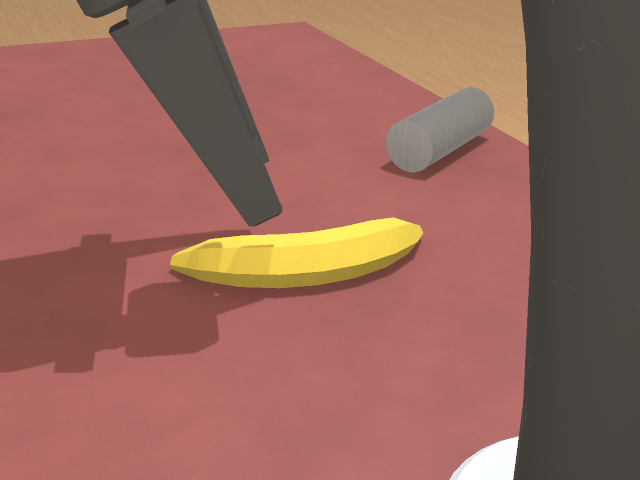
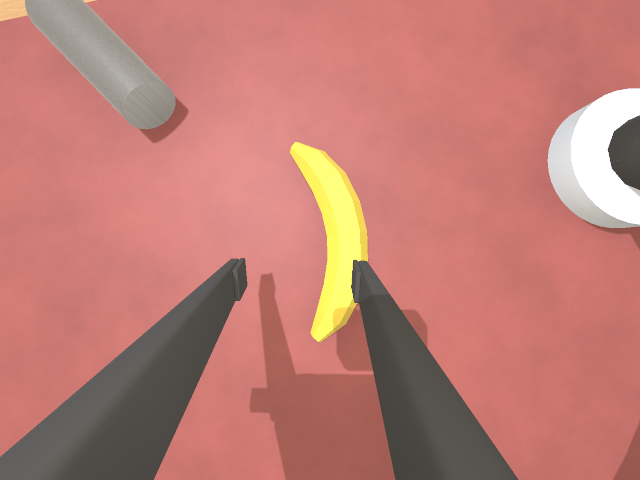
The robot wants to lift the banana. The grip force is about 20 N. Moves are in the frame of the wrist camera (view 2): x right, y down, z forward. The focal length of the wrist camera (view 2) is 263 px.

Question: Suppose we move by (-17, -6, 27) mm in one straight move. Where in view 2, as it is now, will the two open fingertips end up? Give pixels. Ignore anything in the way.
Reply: (231, 256) and (319, 258)

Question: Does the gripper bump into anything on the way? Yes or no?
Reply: Yes

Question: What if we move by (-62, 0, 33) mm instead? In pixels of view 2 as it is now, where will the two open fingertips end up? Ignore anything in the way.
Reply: (166, 265) and (252, 267)
